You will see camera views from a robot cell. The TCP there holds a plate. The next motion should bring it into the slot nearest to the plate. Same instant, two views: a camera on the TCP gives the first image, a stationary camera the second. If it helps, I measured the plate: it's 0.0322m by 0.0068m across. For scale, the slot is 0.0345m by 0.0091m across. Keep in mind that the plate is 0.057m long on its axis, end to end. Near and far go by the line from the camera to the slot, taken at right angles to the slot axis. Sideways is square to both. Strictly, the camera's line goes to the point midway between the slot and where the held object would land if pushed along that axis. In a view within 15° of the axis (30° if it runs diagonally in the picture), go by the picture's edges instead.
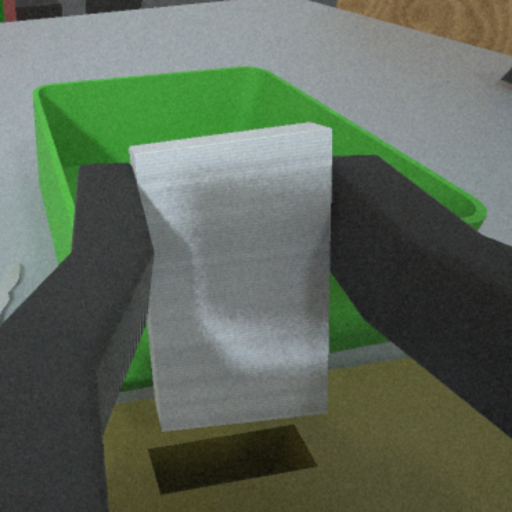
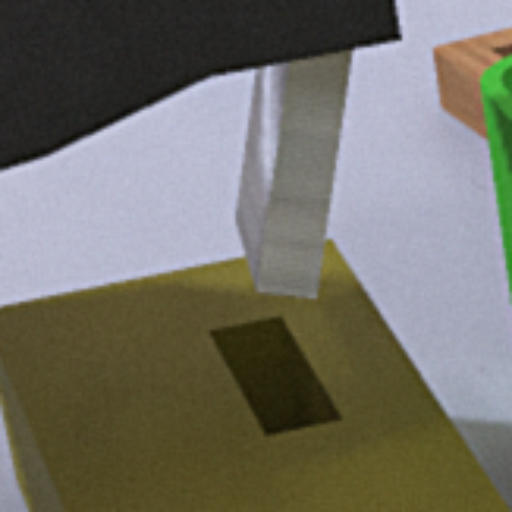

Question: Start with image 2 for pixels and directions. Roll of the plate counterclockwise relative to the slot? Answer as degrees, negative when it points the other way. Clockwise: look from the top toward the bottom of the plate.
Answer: -7
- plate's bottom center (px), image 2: x=274, y=260
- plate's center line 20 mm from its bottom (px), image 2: x=298, y=93
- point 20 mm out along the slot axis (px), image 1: x=248, y=404
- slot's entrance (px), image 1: x=231, y=457
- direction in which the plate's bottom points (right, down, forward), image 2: [-0.20, 0.92, 0.33]
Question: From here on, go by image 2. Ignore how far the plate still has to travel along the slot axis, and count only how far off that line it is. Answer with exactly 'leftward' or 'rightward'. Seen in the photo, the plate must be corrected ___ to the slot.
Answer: leftward
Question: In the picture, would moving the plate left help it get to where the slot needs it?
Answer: Yes
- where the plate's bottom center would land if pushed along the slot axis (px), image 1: x=226, y=446
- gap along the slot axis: 0.0142 m
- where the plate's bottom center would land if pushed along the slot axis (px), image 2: x=293, y=370
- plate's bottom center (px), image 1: x=237, y=410
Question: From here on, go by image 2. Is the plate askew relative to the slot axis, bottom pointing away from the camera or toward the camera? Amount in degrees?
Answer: toward, 7°
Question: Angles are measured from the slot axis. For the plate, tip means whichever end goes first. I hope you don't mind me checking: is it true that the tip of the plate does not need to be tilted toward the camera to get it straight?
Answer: Yes
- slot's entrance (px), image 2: x=273, y=374
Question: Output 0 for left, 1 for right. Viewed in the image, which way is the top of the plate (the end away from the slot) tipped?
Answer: 1
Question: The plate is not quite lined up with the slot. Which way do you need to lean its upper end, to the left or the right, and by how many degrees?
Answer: To the left, 17°
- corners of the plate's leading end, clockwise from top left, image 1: x=155, y=406, x=309, y=389, x=327, y=414, x=162, y=432
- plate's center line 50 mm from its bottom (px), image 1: x=227, y=174
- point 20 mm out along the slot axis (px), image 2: x=246, y=217
